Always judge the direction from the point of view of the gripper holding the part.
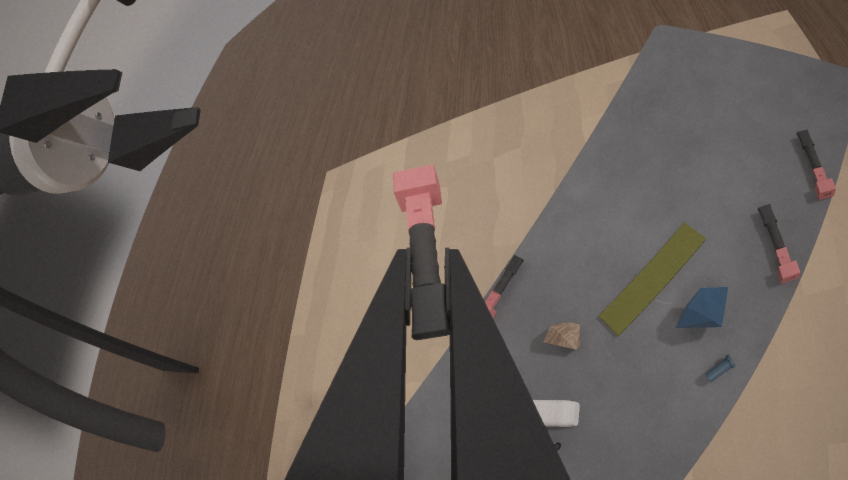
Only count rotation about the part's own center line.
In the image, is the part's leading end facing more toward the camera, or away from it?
Away
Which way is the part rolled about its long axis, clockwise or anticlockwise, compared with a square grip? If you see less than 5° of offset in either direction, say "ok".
Anticlockwise
